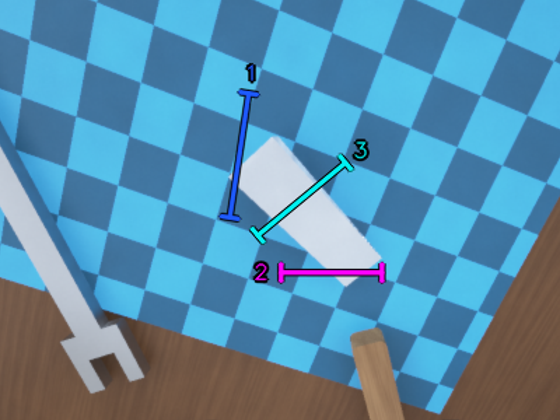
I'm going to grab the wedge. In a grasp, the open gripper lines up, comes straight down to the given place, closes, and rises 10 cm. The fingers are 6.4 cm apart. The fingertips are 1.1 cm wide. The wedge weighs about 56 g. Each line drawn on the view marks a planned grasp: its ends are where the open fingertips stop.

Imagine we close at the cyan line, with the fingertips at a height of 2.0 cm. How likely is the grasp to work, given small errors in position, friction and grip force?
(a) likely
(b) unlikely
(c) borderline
a
